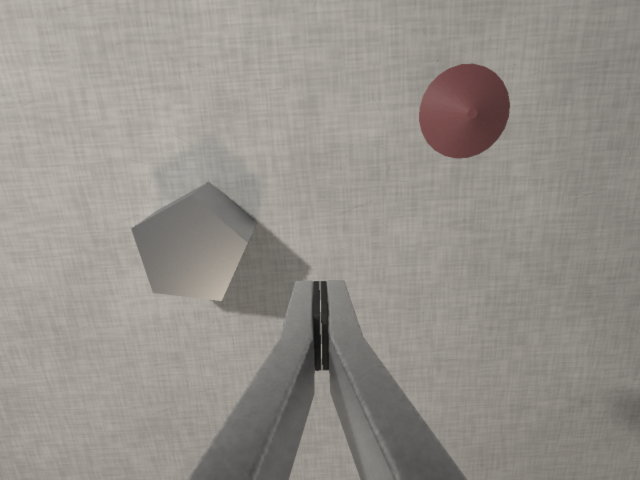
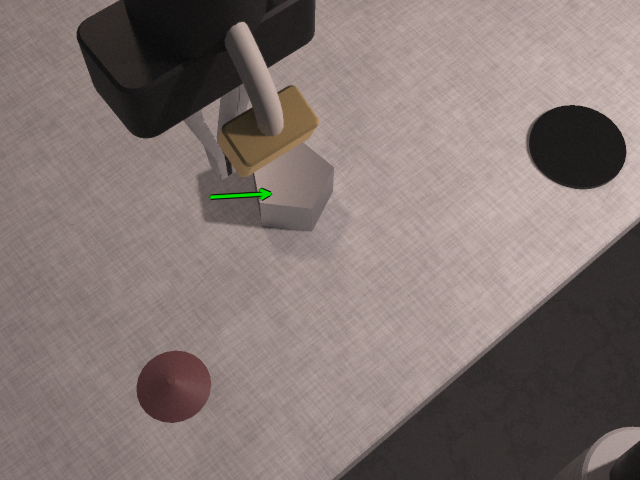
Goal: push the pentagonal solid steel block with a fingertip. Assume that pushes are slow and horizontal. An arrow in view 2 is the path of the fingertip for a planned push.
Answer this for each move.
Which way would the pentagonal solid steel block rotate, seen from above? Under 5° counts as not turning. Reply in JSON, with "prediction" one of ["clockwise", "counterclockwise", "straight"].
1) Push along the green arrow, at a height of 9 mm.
{"prediction": "straight"}
